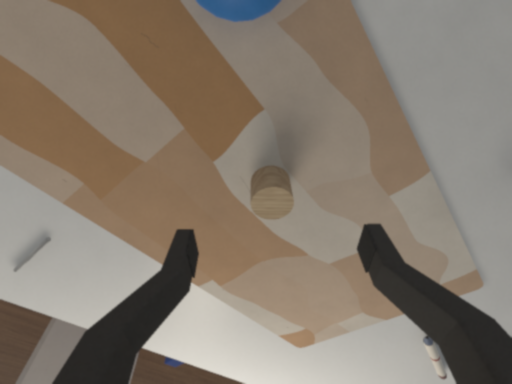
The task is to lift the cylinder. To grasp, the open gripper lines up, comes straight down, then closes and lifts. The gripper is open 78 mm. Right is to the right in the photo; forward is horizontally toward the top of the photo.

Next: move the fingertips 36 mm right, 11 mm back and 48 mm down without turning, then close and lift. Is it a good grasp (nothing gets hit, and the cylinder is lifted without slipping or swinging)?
No.

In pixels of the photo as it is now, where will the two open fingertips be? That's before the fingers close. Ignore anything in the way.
(266, 194) and (389, 190)

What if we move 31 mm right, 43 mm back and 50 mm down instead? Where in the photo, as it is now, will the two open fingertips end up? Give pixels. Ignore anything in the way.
(258, 228) and (368, 225)

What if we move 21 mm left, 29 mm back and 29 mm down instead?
(175, 237) and (300, 233)

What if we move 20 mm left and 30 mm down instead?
(169, 201) and (308, 197)

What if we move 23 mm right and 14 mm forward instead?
(244, 219) and (419, 214)

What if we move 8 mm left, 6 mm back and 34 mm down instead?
(192, 204) and (326, 201)

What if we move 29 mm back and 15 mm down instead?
(206, 256) and (340, 252)

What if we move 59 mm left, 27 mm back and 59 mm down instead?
(128, 203) and (240, 200)
